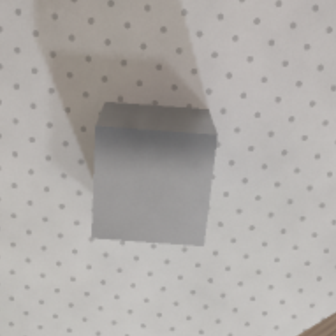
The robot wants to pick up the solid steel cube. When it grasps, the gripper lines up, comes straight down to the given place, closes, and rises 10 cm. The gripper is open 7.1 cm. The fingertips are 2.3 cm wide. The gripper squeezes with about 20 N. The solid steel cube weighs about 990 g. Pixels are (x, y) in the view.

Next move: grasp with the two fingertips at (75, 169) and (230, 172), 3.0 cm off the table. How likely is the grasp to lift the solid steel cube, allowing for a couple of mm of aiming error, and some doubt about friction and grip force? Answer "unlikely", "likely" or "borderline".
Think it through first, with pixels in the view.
Way in: clear.
The fingers overlap it by 2.1 cm from their tips.
Width at the pads: 5.1 cm
Once gripped, the pads press on it head-on.
Weight: about 990 g
Center of mass: (152, 171), 0.2 cm horizontally from the middle of where it's gripped
The pads can hold that.
Answer: likely
